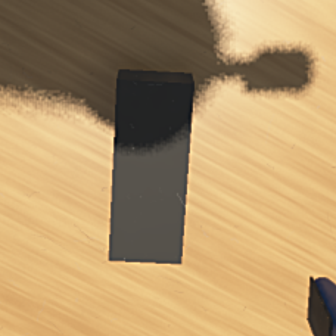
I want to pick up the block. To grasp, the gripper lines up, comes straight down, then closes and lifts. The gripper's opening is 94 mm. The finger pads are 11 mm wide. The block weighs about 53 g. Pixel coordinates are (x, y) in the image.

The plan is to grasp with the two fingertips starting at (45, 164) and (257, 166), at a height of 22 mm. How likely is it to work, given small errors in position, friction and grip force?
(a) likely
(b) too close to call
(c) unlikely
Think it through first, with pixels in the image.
Way in: clear.
Between the pads: nothing. They close 2 mm short of it.
Answer: c
